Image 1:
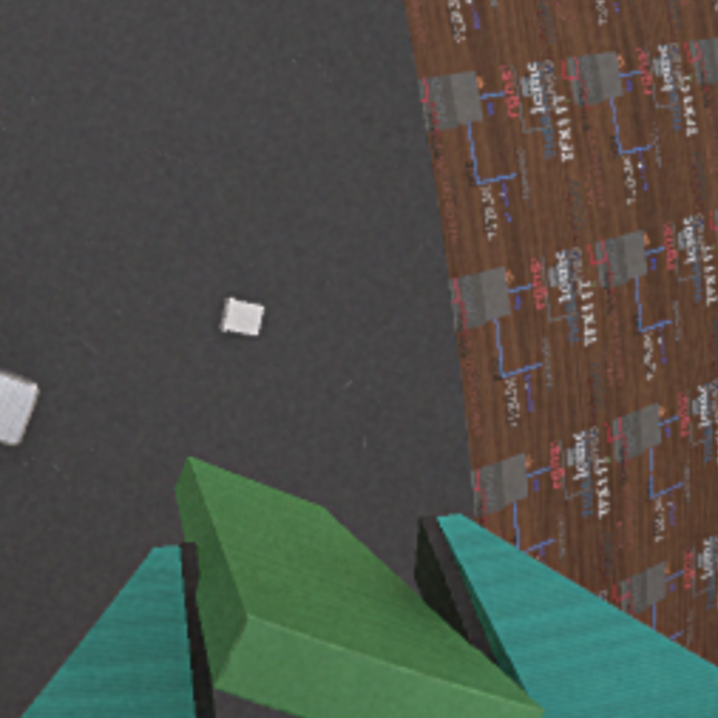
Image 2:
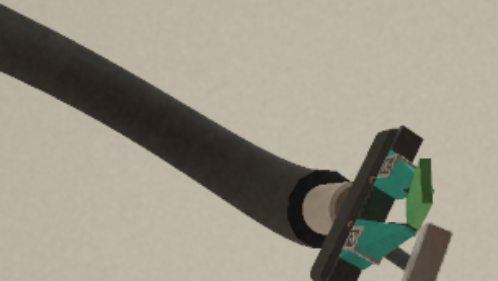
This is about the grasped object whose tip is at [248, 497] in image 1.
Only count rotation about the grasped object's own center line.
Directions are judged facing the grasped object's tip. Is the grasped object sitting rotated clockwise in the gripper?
No

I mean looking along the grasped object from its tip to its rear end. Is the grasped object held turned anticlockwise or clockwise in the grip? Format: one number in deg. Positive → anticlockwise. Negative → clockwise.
26.5

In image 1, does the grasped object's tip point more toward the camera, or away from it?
Away
